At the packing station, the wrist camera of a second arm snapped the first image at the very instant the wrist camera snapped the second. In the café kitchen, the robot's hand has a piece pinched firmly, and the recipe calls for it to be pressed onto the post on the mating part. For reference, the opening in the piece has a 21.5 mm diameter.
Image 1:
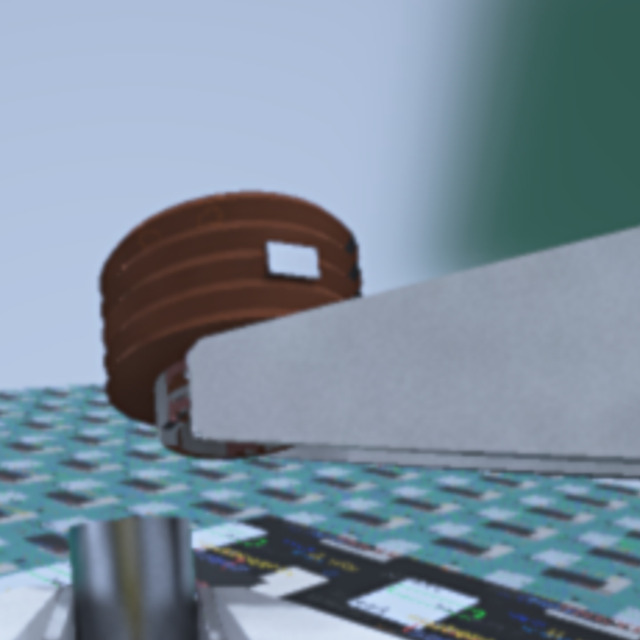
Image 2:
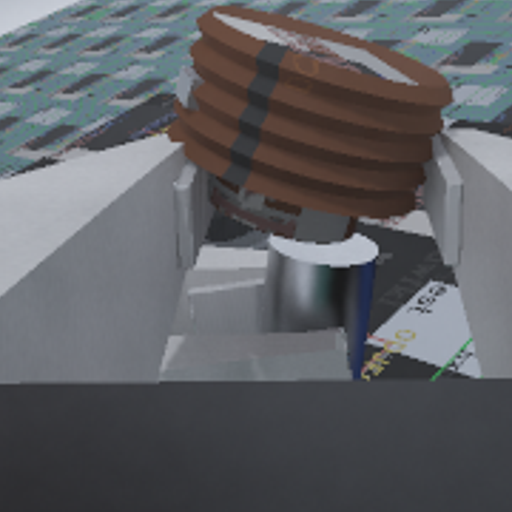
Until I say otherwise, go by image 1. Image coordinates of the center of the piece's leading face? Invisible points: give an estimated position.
(240, 432)
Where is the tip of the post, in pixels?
(129, 524)
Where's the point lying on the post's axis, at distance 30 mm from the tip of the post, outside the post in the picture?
(116, 348)
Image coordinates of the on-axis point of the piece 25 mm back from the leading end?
(228, 289)
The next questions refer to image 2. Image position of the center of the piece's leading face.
(279, 209)
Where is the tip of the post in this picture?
(324, 244)
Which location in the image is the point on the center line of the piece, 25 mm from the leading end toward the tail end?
(323, 68)
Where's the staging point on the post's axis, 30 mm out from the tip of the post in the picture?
(342, 90)
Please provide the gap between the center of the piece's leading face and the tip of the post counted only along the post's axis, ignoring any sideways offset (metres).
0.0125 m
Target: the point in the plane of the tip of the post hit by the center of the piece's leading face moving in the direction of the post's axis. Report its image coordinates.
(272, 278)
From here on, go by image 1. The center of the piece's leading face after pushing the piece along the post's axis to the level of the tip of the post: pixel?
(246, 510)
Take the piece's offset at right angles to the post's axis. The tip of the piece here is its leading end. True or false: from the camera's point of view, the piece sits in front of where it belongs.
True
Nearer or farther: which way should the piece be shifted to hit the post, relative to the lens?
Farther
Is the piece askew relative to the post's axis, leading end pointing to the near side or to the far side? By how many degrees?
Near side, 11°
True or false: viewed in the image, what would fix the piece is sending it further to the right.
False
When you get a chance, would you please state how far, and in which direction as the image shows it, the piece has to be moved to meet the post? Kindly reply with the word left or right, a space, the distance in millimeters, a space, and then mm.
left 19.4 mm
